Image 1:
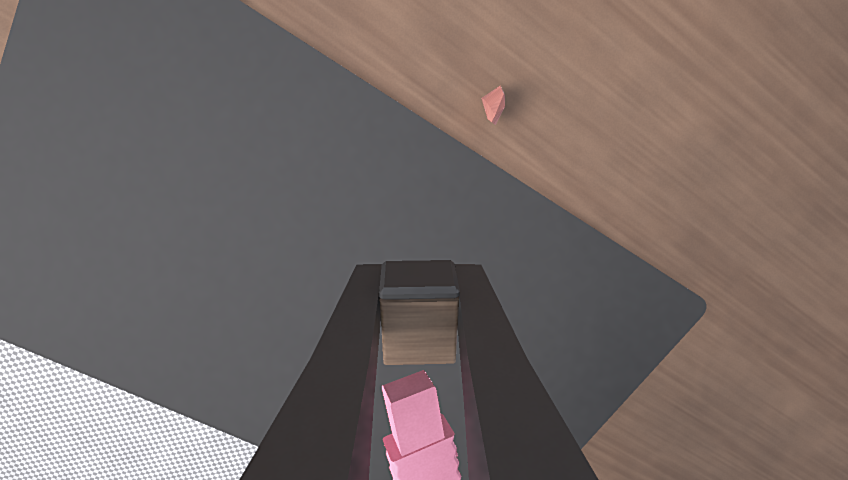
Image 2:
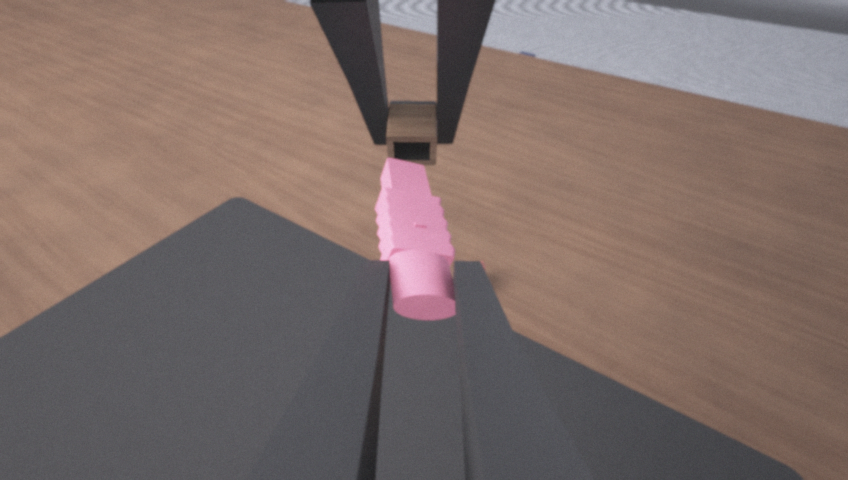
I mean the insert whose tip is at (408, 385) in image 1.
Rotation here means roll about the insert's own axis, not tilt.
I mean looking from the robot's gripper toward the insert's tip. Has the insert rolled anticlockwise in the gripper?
no
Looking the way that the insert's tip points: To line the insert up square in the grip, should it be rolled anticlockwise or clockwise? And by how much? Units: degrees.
19° anticlockwise
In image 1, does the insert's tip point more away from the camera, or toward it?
toward
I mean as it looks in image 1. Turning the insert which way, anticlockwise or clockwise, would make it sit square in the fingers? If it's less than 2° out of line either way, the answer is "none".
clockwise
